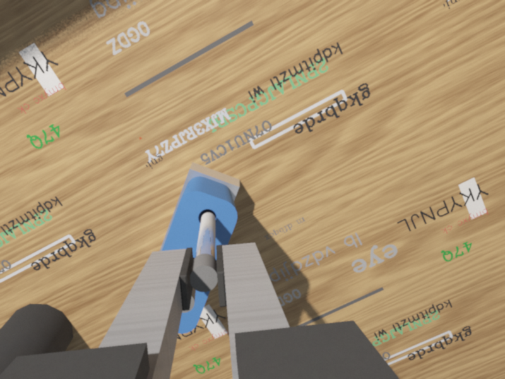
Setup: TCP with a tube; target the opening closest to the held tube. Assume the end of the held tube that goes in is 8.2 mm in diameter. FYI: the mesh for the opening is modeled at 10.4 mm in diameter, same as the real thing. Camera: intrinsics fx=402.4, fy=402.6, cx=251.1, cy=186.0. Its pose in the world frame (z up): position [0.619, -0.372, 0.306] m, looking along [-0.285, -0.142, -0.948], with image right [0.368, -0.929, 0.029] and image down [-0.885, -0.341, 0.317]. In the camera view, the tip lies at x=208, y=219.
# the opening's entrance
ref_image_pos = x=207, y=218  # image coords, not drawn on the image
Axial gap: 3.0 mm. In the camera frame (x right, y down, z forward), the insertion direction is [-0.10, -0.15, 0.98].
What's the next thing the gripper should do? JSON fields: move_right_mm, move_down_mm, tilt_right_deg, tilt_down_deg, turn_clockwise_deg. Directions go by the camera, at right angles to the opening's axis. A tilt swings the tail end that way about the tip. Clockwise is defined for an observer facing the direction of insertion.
{"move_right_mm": -0.4, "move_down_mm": 0.2, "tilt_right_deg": 0, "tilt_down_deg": 0, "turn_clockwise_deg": 0}
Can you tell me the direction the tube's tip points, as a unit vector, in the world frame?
[-0.18, -0.01, -0.98]
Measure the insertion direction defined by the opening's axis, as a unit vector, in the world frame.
[-0.18, 0.00, -0.98]
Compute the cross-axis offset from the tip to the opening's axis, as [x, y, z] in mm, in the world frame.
[-0.3, 0.3, 0.1]
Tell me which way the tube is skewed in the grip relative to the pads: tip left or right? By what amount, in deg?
0°
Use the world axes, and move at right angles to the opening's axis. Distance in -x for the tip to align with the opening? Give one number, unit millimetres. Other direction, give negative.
0.3
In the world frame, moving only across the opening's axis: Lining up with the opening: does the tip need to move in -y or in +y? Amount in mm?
+y, 0.3 mm
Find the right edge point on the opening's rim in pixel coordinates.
x=216, y=217
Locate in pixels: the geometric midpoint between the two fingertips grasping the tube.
x=205, y=260
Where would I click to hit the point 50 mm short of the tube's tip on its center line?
x=206, y=244
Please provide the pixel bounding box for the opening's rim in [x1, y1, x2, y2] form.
[198, 209, 216, 226]
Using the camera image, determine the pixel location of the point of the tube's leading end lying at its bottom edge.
x=208, y=225
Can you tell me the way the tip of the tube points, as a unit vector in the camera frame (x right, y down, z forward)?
[-0.09, -0.15, 0.98]
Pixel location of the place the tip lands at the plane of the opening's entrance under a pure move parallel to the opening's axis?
x=208, y=217
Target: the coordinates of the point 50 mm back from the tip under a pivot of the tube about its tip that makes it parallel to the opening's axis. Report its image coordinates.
x=207, y=244
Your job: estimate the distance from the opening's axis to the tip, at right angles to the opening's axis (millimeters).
0.5 mm
